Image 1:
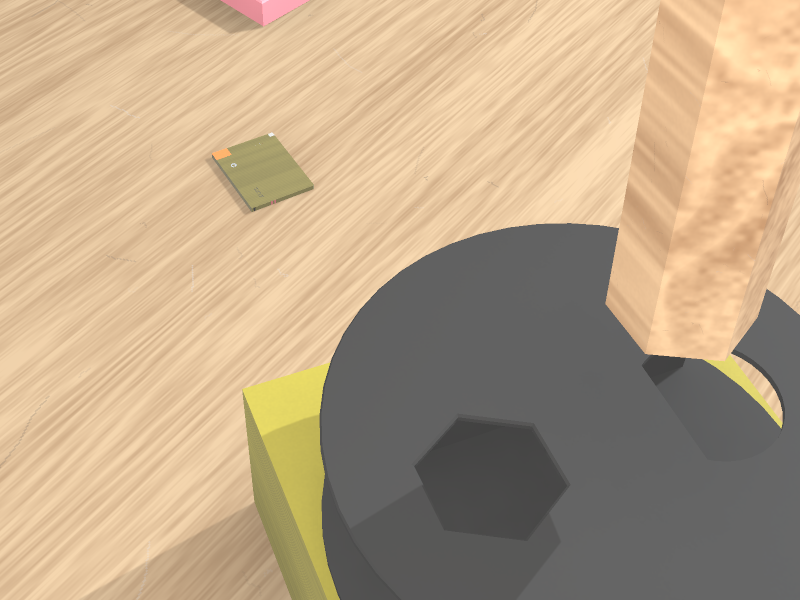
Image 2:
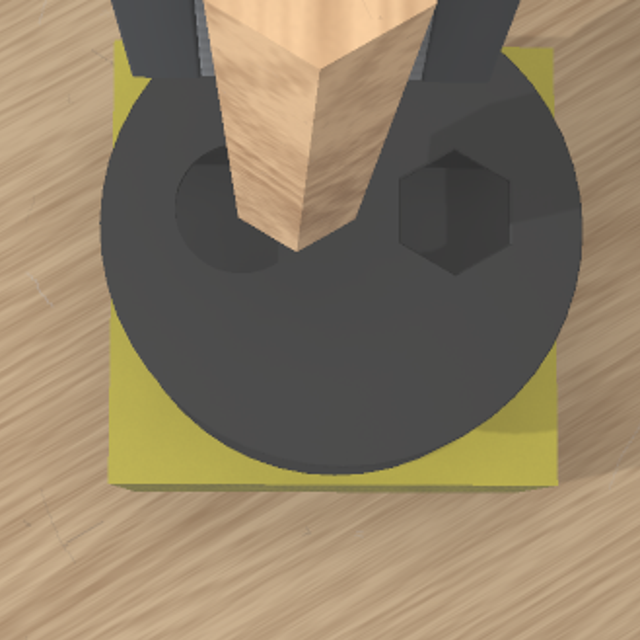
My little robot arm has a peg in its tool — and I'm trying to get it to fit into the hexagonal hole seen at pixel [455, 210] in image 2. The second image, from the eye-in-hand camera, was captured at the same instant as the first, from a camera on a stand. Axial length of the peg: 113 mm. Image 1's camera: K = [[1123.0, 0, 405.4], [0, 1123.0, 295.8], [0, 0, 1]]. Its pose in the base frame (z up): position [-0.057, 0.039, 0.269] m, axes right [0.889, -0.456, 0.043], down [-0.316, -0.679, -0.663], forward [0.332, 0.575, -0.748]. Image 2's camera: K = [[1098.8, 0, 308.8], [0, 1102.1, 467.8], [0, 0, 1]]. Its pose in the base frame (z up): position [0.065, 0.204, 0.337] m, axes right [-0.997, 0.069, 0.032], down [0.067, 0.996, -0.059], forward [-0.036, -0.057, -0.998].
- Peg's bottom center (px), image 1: (681, 310)
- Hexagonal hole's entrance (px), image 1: (490, 474)
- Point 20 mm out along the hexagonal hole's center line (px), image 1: (501, 413)
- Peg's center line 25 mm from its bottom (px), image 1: (707, 204)
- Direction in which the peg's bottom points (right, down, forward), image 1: [-0.01, 0.72, 0.69]
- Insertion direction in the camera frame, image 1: [-0.04, 0.66, 0.75]
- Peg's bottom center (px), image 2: (297, 184)
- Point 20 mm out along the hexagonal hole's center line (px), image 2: (471, 183)
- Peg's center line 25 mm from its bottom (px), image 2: (300, 152)
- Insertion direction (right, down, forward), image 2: [-0.03, 0.06, 1.00]
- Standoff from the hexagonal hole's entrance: 29 mm
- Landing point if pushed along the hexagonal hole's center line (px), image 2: (294, 223)
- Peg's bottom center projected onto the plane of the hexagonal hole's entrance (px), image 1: (648, 403)
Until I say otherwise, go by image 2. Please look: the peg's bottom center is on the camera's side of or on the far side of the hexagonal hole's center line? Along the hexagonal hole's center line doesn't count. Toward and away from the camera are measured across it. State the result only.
Camera's side
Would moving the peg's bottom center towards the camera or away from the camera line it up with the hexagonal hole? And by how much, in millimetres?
15 mm away
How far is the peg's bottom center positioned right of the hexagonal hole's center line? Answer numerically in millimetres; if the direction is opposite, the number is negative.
-35
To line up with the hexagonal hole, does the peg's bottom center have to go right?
Yes
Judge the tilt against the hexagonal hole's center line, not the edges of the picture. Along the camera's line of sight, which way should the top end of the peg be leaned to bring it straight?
Away from the camera
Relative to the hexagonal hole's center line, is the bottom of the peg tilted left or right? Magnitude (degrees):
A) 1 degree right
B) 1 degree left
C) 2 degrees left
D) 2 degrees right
C
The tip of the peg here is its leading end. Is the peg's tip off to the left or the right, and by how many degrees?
The left, 2°
